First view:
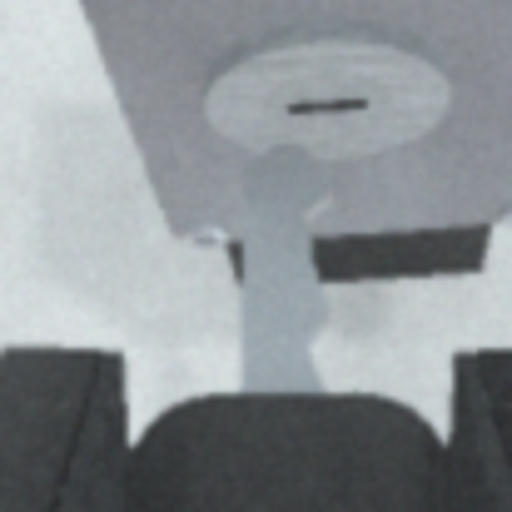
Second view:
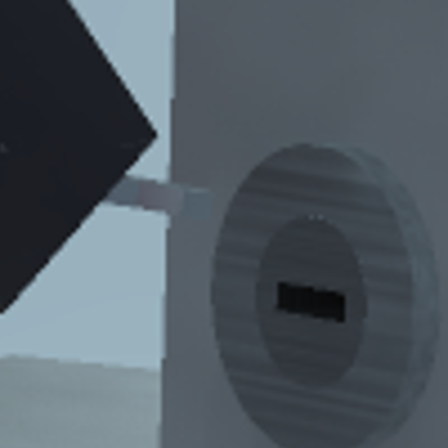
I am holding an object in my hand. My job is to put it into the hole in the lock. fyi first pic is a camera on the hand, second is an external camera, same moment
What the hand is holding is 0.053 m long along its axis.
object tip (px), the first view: [289, 150]
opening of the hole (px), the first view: [327, 106]
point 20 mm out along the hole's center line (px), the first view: [338, 281]
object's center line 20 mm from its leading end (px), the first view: [289, 333]
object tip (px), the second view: [203, 203]
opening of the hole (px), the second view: [310, 301]
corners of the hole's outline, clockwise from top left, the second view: [278, 281], [345, 293], [344, 323], [276, 310]
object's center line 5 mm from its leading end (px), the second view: [156, 196]
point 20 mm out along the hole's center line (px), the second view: [127, 314]
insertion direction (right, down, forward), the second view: [0.76, -0.15, 0.63]
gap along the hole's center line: 9.0 mm
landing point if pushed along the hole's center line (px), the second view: [284, 199]
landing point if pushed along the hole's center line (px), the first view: [286, 70]
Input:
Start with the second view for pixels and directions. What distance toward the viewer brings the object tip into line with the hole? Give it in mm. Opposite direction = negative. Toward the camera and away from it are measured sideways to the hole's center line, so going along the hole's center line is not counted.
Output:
+2.7
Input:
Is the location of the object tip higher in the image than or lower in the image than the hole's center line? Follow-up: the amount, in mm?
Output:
8.7 mm higher
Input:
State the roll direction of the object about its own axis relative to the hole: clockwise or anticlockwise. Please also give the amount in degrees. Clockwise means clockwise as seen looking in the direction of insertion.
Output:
3 degrees clockwise
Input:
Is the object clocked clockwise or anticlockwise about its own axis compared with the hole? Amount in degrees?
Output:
3 degrees clockwise
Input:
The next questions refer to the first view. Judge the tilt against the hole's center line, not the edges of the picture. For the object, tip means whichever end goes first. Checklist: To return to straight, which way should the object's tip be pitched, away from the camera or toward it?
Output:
The tip should be pitched 9° toward the camera.
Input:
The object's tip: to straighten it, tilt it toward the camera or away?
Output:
Toward, by 9°.
